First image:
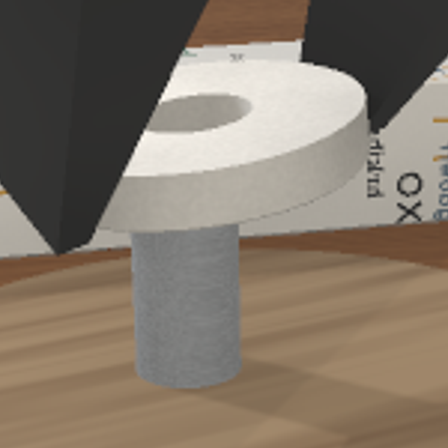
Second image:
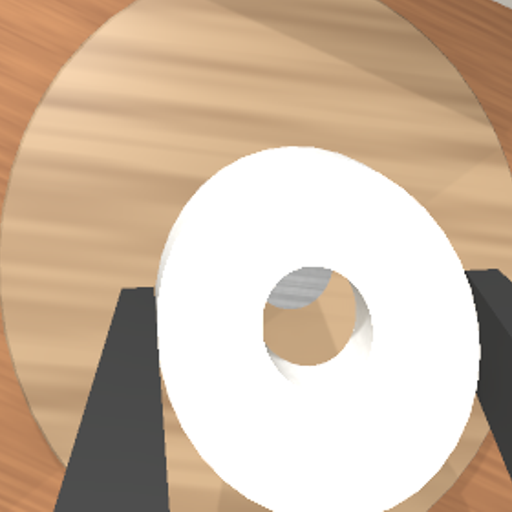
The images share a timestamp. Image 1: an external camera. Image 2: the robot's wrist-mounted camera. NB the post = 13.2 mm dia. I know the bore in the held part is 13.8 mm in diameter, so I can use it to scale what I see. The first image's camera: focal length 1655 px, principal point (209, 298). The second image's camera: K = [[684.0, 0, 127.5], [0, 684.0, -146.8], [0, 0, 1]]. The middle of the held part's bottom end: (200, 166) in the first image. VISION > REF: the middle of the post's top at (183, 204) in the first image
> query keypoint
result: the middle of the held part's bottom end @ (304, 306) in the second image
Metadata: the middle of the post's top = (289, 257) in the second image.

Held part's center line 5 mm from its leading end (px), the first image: (195, 126)
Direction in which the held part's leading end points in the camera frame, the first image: [0.12, 0.90, 0.41]
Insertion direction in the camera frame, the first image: [0.03, 0.94, 0.35]
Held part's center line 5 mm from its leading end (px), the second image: (314, 322)
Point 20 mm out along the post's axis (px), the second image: (349, 313)
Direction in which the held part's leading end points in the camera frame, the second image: [0.00, 0.24, 0.97]
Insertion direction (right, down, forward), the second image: [-0.12, 0.25, 0.96]
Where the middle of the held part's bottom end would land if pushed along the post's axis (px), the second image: (289, 291)
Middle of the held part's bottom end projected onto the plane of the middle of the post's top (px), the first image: (202, 212)
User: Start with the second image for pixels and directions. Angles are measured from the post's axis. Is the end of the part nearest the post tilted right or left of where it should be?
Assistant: right
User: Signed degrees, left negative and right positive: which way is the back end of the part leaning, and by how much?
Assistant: -7°
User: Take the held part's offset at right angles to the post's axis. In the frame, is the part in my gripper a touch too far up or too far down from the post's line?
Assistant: down
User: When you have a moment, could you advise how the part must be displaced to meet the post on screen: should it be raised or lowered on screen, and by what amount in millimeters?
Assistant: Raised, 4.3 mm
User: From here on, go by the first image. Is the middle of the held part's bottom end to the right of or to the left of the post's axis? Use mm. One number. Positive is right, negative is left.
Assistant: 2.2
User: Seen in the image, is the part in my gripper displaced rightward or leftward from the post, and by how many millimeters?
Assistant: Rightward, 2.2 mm
